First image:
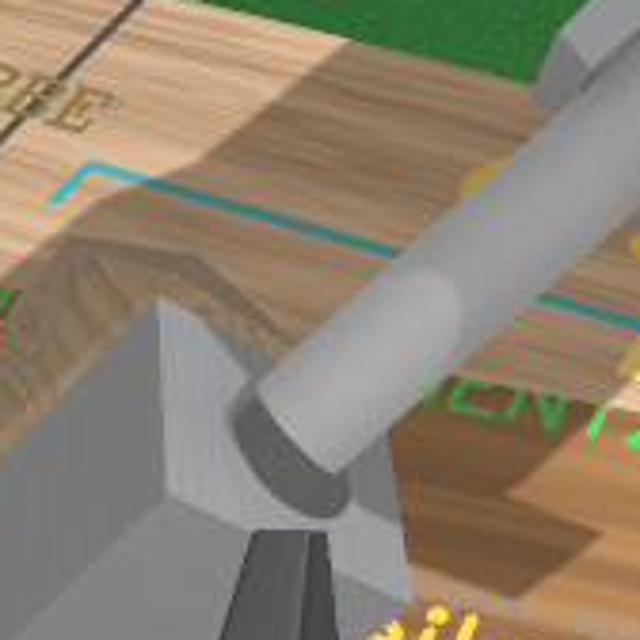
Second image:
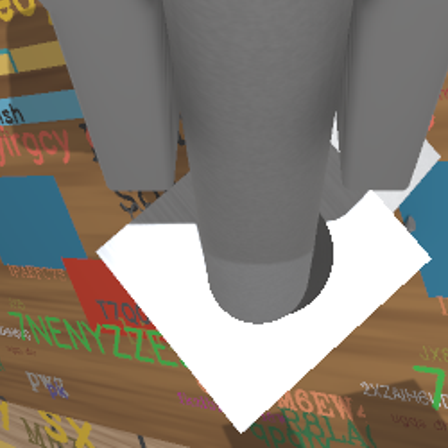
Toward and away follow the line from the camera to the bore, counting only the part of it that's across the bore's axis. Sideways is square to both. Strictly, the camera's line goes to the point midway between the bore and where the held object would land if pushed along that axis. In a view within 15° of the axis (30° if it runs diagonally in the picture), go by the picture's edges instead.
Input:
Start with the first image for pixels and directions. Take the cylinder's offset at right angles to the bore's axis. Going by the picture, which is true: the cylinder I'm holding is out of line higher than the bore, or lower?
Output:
higher
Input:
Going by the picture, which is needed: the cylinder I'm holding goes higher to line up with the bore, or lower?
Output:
lower
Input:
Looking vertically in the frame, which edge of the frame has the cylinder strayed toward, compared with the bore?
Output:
The top edge
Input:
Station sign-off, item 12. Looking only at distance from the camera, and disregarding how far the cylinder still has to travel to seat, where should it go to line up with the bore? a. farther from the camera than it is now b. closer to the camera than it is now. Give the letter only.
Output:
a
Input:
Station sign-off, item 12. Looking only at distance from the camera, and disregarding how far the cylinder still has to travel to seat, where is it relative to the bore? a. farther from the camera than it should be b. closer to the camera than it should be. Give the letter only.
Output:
b
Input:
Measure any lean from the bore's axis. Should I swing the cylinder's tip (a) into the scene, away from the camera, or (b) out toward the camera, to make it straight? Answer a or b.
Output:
a
